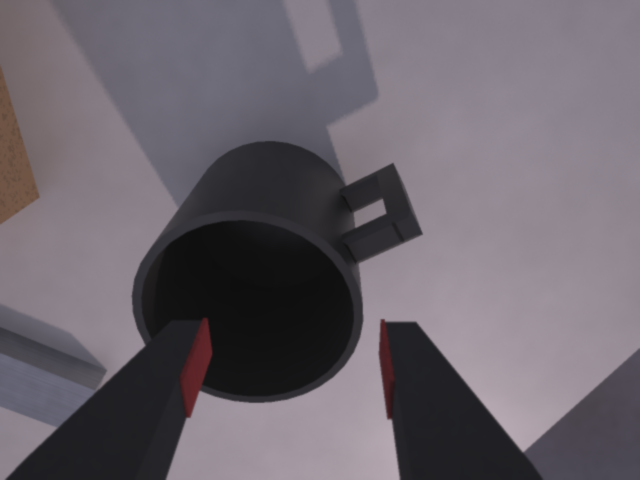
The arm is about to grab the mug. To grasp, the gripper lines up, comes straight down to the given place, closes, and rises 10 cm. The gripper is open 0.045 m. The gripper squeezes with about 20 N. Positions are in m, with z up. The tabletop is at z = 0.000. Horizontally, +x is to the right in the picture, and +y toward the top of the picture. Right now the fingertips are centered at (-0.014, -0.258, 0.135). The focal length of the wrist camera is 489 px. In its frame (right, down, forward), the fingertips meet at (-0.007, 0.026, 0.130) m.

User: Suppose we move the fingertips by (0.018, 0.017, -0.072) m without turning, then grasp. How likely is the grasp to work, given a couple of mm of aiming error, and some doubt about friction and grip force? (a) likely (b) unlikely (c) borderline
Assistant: b

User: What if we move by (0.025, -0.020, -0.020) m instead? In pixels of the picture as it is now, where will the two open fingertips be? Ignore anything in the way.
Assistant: (306, 347) and (448, 348)

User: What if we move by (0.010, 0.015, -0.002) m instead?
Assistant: (243, 286) and (419, 286)

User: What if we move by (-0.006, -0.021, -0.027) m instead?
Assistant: (216, 337) and (350, 338)

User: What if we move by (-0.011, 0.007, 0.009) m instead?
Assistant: (155, 334) and (340, 335)
